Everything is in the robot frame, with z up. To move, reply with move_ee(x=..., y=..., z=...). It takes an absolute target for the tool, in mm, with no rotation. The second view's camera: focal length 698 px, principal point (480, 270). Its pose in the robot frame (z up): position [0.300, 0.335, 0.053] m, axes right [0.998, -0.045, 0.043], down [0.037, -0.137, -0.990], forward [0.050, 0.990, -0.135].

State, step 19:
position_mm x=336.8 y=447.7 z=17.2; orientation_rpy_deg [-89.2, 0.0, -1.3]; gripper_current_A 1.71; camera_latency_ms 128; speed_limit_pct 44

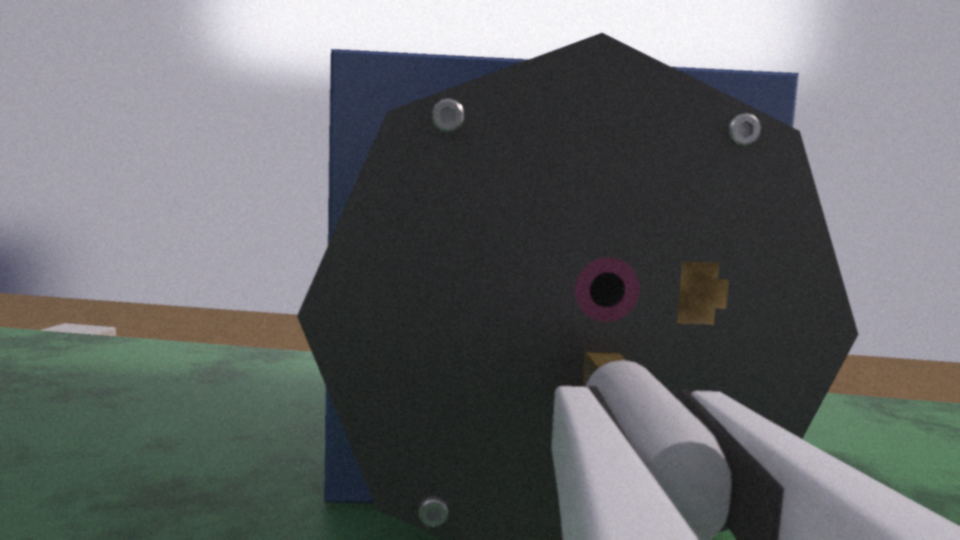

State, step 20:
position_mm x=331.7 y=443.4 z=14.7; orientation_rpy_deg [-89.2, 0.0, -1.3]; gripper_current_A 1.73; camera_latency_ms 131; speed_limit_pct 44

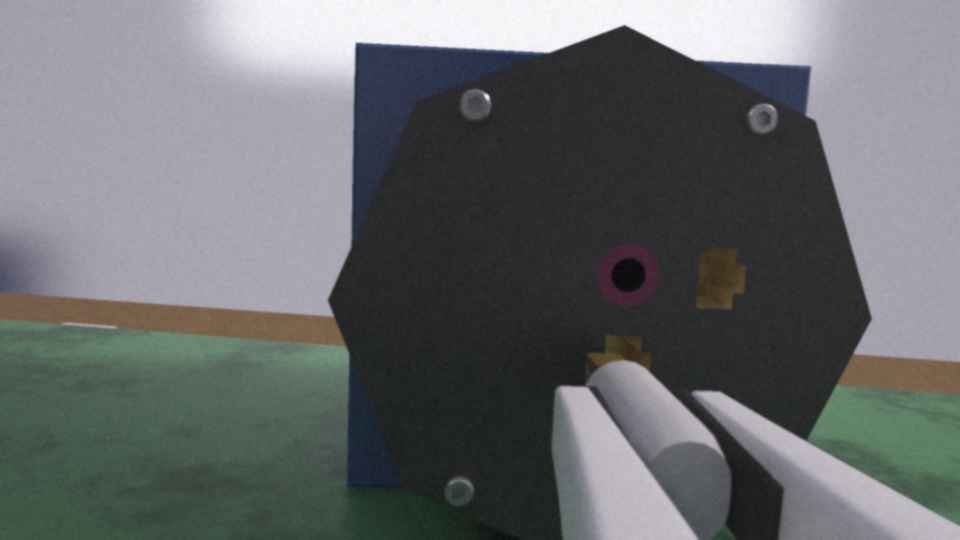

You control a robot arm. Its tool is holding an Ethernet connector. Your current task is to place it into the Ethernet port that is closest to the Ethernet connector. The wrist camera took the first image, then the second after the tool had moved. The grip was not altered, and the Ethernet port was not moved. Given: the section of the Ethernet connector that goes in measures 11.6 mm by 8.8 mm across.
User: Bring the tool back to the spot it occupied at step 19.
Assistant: move_ee(x=336.8, y=447.7, z=17.2)
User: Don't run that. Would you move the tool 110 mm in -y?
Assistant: move_ee(x=331.7, y=333.4, z=14.7)
